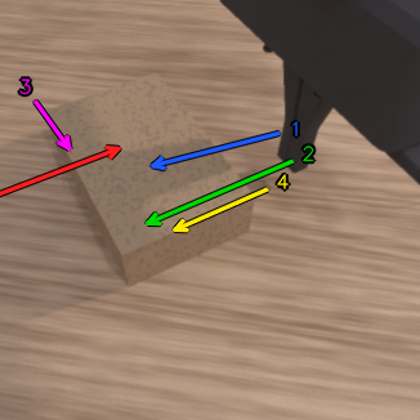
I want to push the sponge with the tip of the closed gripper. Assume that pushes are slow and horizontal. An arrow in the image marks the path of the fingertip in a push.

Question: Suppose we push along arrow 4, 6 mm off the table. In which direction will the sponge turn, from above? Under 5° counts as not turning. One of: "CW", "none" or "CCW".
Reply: CW
